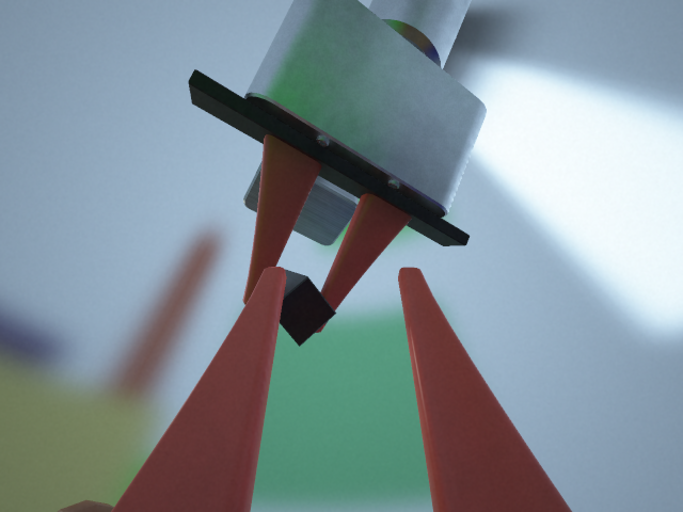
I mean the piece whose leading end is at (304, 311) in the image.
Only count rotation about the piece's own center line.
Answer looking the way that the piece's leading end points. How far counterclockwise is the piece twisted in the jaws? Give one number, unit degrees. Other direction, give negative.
+27.2
